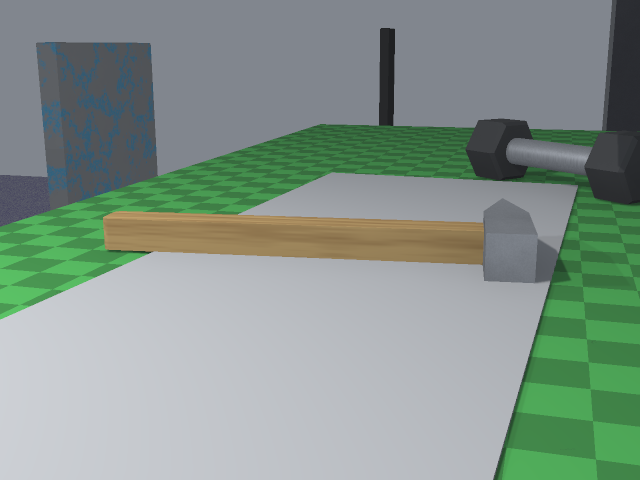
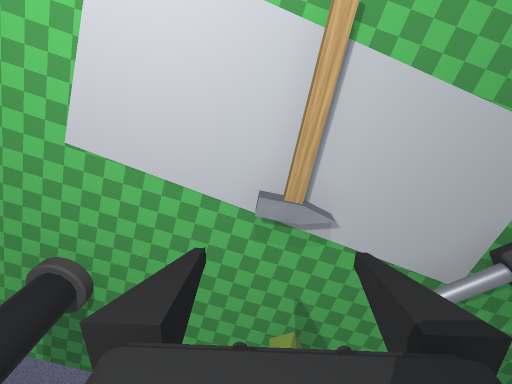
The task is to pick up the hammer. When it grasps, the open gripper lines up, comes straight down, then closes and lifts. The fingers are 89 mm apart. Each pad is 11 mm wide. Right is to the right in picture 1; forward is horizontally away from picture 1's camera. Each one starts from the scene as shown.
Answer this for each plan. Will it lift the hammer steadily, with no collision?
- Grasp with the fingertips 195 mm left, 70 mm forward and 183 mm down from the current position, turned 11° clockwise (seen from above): No.
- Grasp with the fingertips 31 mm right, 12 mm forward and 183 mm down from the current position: Yes.
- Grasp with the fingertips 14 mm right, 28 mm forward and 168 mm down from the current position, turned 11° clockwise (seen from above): No.
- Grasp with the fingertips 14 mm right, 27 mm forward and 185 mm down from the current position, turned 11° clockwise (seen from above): Yes.
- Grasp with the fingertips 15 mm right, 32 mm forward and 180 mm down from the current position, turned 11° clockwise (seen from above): Yes.
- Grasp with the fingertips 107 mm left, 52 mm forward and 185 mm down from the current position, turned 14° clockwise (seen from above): No.
